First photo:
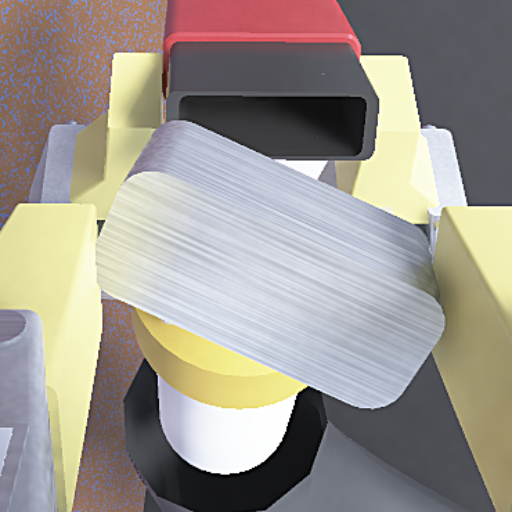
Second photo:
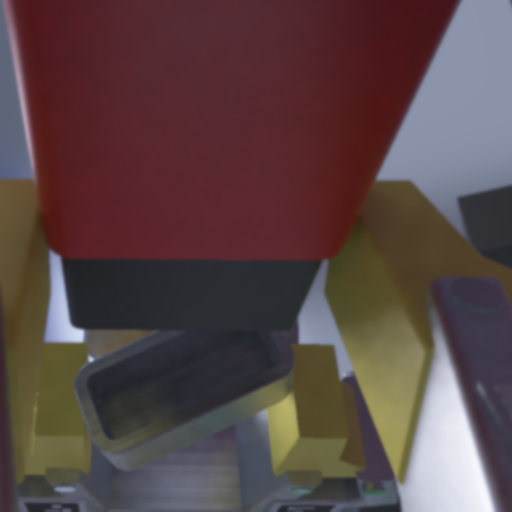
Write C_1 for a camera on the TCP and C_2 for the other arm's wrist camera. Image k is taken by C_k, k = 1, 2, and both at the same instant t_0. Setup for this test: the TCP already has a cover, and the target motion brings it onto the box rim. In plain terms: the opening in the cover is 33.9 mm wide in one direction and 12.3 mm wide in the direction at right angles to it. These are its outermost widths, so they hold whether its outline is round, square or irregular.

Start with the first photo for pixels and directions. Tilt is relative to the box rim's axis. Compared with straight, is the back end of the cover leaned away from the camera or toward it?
Toward the camera

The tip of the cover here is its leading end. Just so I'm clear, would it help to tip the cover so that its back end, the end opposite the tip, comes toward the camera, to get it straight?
No

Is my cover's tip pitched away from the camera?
Yes.

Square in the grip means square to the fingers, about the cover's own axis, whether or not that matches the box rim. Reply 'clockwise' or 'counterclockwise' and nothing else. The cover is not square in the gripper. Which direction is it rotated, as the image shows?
clockwise

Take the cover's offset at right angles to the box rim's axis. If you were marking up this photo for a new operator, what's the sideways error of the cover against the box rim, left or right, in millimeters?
Left, 2 mm

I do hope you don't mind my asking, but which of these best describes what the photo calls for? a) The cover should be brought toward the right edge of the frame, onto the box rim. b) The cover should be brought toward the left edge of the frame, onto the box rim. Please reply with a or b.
a

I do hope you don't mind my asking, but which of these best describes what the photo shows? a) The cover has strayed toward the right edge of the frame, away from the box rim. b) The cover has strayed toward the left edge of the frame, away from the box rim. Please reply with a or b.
b

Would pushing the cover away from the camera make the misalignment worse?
Yes

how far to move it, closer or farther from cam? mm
closer, 2 mm

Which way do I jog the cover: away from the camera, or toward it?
toward

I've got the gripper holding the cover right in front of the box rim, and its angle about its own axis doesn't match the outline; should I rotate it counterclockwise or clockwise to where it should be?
Rotate it 22° counterclockwise.

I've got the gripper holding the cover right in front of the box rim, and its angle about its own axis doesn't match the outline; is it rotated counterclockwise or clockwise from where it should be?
It's rotated 22° clockwise from where it should be.

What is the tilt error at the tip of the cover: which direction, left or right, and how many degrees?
Right, 8°

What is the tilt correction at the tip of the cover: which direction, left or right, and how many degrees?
Left, 8°

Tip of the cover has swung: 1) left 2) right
2
